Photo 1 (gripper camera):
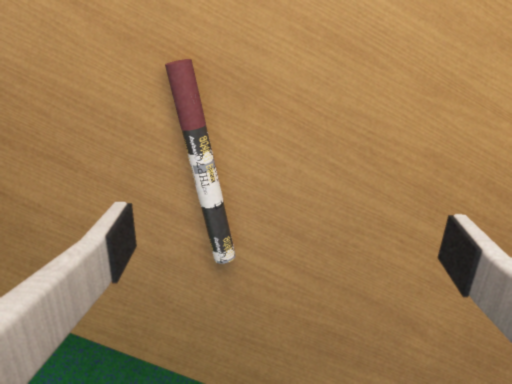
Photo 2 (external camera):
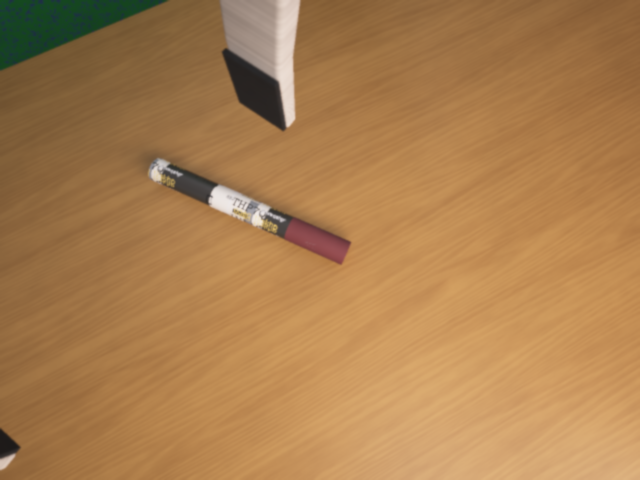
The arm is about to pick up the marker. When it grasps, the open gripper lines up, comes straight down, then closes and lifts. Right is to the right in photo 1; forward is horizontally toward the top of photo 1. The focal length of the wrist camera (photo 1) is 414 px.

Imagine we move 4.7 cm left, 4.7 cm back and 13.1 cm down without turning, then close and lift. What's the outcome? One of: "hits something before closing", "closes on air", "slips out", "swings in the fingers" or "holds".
holds

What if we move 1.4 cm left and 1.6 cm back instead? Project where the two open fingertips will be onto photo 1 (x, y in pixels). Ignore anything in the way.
[102, 262] and [394, 273]

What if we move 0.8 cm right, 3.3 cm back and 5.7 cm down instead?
[190, 225] and [402, 233]

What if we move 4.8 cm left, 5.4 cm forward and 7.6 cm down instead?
[65, 41] and [296, 48]

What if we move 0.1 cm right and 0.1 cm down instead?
[138, 224] and [445, 235]

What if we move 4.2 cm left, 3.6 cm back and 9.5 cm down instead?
[118, 198] and [298, 204]

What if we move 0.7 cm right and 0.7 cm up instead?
[149, 235] and [471, 248]
